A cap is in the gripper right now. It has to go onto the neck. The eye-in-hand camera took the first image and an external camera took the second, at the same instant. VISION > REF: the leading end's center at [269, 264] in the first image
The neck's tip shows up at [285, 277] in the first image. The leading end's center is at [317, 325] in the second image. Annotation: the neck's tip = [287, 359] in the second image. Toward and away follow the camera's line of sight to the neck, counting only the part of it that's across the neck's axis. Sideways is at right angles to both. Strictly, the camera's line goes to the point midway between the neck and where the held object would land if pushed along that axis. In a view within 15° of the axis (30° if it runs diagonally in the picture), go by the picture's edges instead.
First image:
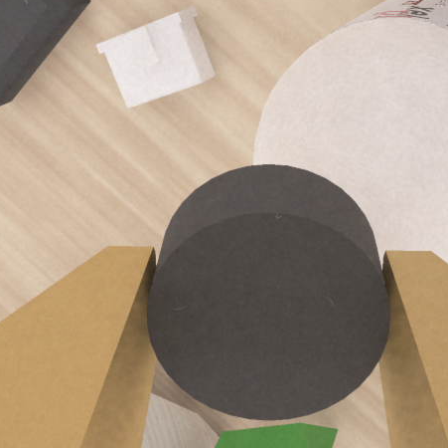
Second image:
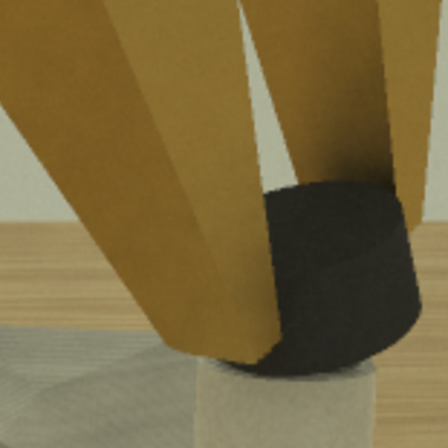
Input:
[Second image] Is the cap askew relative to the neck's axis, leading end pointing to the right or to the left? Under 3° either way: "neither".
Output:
Right

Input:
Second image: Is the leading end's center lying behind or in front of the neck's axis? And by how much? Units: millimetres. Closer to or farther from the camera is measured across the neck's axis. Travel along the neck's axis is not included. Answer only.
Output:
1.9 mm in front

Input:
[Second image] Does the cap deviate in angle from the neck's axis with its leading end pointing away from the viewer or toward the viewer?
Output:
Away

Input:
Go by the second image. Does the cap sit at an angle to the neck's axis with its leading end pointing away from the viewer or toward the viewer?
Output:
Away
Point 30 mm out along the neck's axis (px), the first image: [151, 433]
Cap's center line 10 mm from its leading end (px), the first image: [268, 314]
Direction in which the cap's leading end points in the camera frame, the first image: [0.02, -0.46, 0.89]
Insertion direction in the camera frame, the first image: [0.39, -0.39, 0.83]
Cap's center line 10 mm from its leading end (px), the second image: [299, 241]
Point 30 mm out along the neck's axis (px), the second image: [301, 78]
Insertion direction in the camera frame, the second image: [-0.05, 0.97, 0.22]
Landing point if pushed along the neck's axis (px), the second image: [315, 364]
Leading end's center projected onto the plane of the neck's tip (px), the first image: [284, 247]
